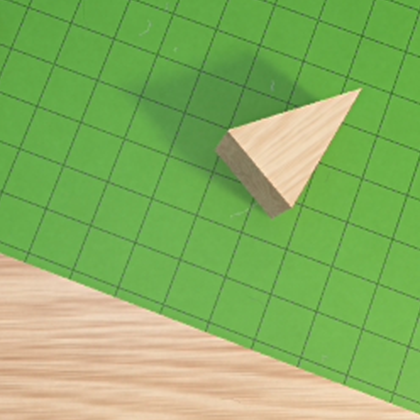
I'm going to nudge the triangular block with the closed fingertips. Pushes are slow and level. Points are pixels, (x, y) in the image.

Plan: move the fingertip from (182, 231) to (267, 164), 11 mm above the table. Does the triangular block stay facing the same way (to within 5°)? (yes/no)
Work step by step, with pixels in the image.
In the image, it goes mostly right.
The center of mass is at (282, 151).
The push's line passes through the center of mass.
Pushing right, through the center of mass, slides it with almost no turn.
Answer: yes
